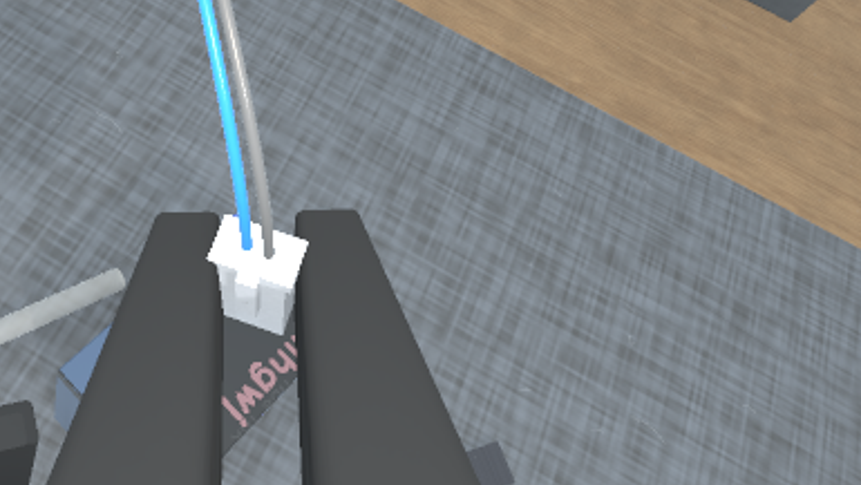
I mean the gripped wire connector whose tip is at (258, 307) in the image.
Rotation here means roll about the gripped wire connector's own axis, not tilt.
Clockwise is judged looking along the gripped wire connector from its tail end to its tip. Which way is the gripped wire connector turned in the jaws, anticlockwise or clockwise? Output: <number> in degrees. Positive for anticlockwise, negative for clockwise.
-20.8

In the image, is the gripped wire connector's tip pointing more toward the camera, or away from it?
away
